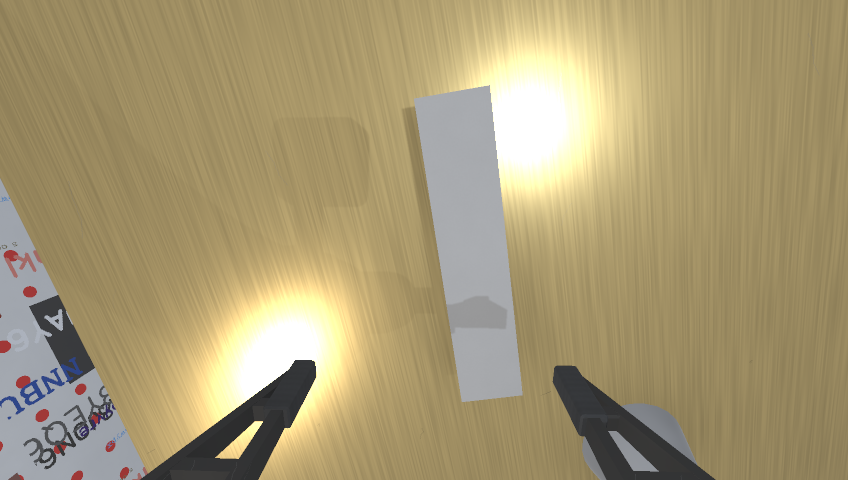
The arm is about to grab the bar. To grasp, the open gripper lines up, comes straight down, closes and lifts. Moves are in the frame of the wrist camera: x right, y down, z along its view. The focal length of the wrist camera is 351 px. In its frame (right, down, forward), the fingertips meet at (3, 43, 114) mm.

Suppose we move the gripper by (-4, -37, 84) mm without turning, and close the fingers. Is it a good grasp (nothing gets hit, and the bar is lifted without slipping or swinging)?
No

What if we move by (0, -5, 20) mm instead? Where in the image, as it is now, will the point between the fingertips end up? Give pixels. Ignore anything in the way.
(432, 339)

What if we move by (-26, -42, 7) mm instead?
(357, 243)

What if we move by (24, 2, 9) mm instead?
(501, 366)

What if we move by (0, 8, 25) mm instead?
(431, 369)

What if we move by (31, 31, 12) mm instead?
(519, 446)

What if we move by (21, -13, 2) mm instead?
(498, 331)

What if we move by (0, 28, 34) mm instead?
(431, 407)
